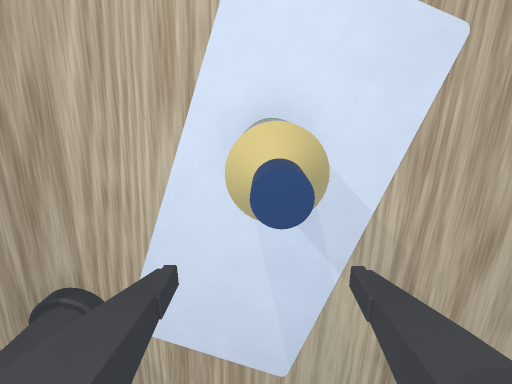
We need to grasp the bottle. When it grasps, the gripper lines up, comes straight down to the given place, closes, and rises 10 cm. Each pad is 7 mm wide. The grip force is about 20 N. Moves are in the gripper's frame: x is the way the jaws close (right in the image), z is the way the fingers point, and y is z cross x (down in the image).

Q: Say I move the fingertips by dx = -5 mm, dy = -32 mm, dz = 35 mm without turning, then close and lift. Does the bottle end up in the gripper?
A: Yes.

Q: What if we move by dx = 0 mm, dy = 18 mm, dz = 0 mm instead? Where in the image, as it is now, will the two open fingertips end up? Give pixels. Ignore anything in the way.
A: (181, 309) and (346, 310)
